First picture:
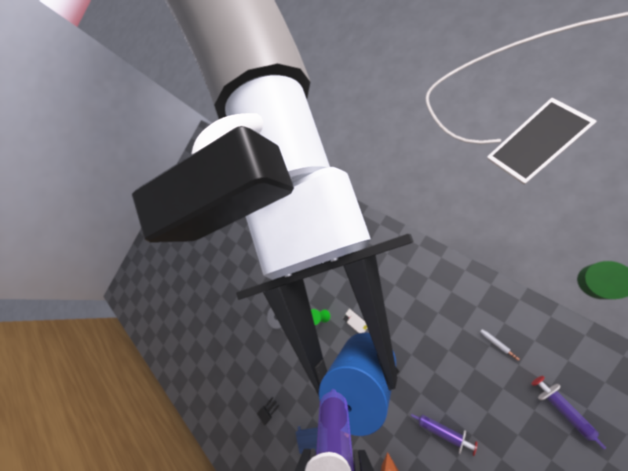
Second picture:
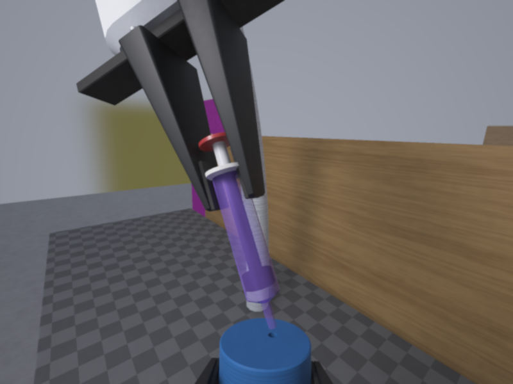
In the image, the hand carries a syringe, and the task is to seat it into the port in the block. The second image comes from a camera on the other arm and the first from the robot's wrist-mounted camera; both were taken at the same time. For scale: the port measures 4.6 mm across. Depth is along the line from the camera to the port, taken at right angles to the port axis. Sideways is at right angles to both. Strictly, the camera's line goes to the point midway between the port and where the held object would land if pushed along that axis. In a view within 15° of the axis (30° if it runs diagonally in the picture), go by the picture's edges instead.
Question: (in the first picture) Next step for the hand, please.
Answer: Swing the syringe's tail end 15° left and 10° to the far side, pivoting on its leading end. Move the syringe 11.2 mm right and 12.8 mm to the far side. Then guide it straight in.
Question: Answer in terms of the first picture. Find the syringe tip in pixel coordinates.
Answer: [333, 392]
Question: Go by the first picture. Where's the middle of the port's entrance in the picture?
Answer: [347, 408]
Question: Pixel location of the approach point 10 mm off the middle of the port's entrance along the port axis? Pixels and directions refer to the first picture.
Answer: [343, 419]
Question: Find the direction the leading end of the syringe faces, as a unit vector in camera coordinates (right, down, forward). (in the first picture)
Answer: [0.05, 0.01, 1.00]
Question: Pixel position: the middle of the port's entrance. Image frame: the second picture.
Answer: [272, 335]
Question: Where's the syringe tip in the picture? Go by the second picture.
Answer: [272, 326]
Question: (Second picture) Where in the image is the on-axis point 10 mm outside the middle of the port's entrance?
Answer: [273, 313]
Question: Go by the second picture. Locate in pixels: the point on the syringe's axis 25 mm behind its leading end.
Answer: [255, 267]
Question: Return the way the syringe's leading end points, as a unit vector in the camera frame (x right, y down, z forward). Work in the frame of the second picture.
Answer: [0.29, 0.95, -0.10]
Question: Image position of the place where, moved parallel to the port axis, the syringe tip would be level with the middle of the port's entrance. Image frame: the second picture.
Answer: [272, 357]
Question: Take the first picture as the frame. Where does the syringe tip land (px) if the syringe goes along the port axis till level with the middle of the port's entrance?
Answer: [339, 380]
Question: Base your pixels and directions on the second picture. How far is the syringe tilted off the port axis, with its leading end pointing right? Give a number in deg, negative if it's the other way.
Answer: +18
